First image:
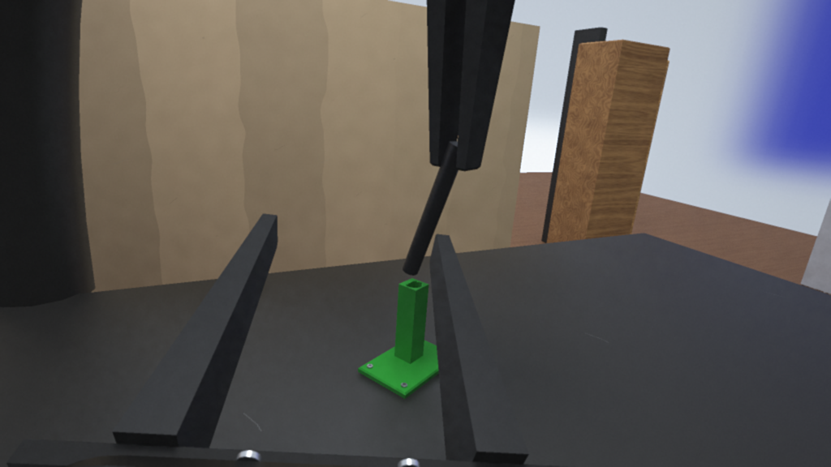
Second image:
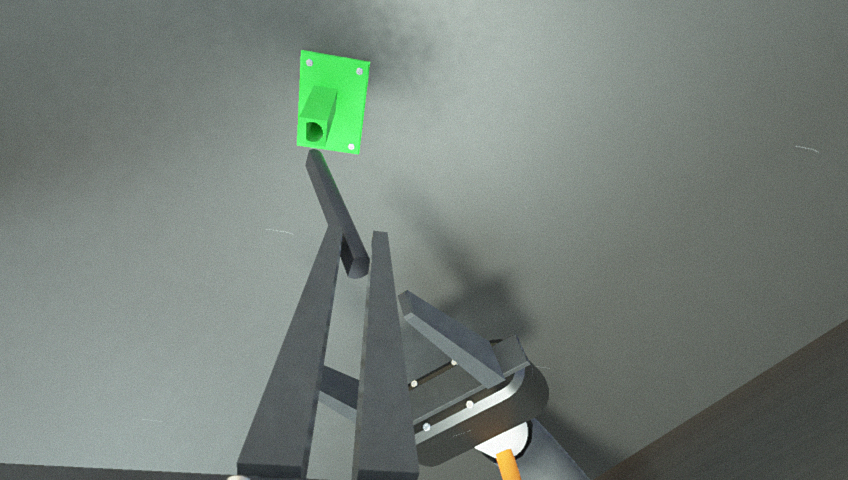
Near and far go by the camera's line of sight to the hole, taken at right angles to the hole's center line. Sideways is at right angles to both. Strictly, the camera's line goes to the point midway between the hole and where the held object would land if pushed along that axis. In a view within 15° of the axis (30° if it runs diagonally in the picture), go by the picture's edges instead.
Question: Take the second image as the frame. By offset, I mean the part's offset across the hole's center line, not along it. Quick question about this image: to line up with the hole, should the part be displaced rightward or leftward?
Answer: It should be displaced leftward.
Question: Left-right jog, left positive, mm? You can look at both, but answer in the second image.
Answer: 4.6 mm
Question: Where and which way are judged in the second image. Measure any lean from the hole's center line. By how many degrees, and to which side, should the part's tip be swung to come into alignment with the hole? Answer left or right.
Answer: 19 degrees, right
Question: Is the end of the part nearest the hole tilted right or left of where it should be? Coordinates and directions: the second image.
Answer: left
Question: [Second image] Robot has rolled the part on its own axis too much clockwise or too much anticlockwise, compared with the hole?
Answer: clockwise
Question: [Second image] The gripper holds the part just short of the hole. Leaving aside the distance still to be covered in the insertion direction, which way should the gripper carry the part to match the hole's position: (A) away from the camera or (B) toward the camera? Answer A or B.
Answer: B
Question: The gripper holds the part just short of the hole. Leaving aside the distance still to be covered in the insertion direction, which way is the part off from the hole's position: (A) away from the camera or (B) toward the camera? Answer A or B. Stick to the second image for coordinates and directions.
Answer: A
